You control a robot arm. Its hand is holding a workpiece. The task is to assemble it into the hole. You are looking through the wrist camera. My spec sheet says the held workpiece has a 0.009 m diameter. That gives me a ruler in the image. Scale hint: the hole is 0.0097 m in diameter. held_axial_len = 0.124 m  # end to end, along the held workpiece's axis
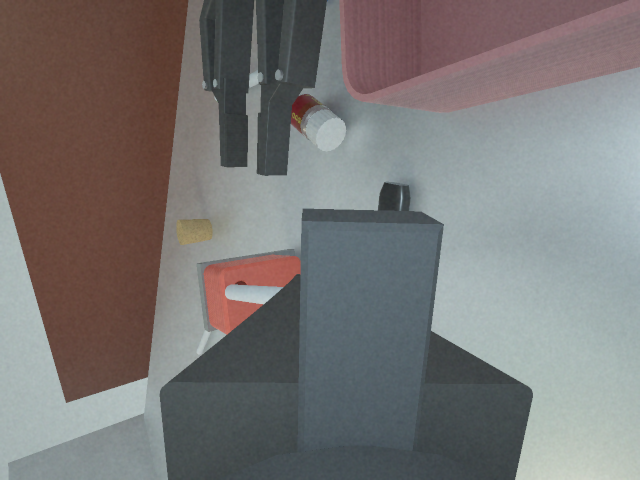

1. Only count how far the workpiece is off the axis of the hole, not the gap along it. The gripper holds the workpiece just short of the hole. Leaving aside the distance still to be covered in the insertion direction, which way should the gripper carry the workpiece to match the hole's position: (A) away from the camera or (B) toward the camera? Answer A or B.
A

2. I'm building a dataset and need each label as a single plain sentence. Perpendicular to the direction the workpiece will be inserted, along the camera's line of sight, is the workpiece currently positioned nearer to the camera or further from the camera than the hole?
It is positioned nearer to the camera.

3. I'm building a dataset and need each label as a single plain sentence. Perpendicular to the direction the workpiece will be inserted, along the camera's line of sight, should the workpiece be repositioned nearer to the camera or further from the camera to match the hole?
It should be repositioned further from the camera.

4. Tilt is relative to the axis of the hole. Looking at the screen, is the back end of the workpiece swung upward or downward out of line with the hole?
upward

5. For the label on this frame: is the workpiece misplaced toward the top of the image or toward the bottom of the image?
Bottom
